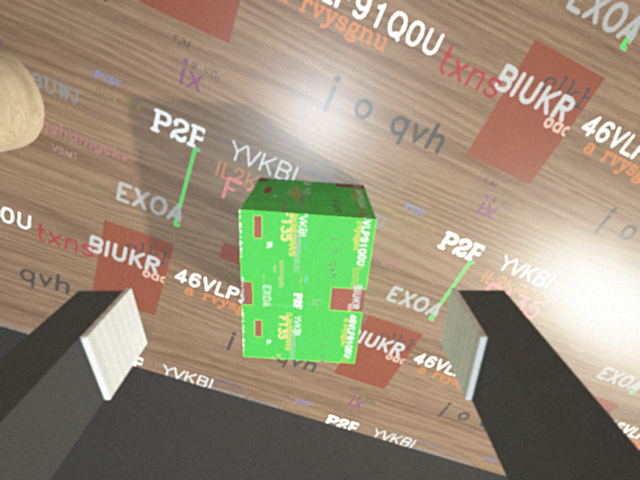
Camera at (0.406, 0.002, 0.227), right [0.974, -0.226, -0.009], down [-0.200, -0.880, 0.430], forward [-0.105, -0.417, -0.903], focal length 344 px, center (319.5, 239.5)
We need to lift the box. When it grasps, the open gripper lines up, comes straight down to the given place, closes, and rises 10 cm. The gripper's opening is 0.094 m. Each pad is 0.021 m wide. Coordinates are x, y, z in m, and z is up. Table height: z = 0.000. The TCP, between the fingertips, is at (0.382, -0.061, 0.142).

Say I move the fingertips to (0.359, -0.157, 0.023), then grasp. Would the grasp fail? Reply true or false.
false

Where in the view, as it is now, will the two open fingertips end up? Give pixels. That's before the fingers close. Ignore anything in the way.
(245, 323) and (372, 323)

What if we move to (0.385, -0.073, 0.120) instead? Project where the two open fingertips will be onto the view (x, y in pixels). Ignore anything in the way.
(190, 304) and (437, 304)

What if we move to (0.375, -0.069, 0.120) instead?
(159, 300) and (409, 300)
